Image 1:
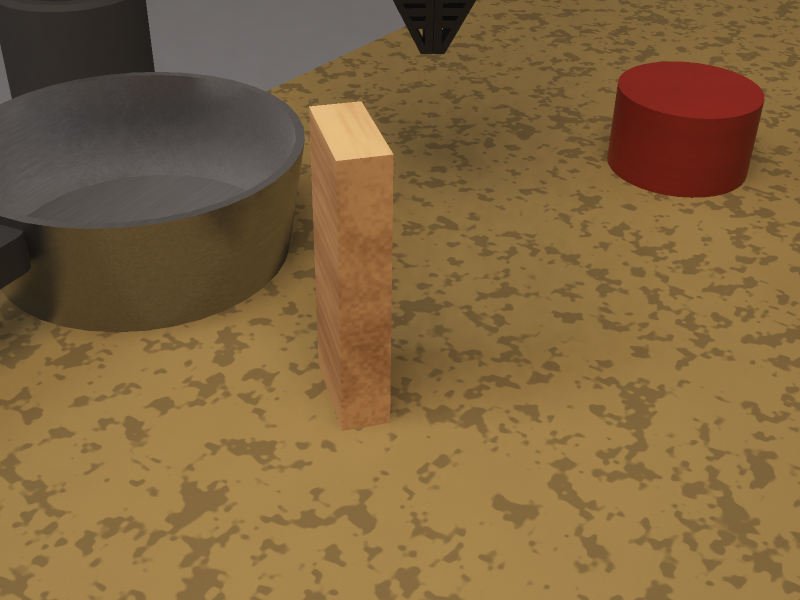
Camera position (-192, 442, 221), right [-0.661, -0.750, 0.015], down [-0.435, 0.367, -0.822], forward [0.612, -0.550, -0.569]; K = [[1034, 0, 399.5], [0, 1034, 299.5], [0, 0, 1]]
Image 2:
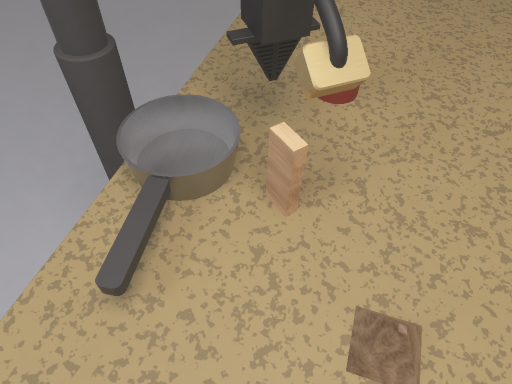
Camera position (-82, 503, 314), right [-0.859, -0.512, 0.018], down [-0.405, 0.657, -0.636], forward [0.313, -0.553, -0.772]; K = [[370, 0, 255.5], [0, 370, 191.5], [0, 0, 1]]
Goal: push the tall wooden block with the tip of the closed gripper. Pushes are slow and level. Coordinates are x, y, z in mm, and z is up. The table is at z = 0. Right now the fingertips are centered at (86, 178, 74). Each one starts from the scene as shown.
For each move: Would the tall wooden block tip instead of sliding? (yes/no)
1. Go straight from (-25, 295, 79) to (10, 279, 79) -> yes
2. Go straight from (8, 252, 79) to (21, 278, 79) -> yes
